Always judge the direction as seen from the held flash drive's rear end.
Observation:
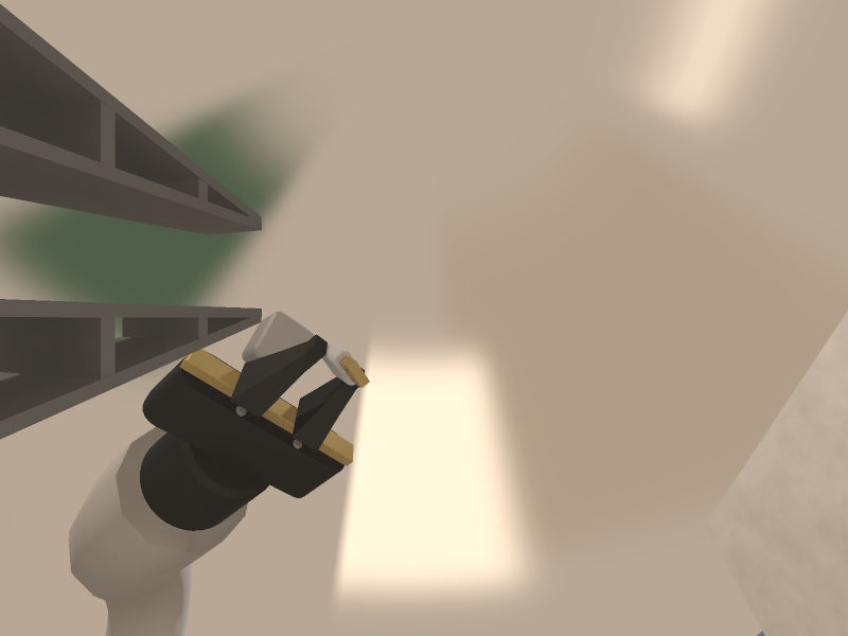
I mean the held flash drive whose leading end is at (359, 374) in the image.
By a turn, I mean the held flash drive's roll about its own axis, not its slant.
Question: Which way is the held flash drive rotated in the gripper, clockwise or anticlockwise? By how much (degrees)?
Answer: anticlockwise, 17°
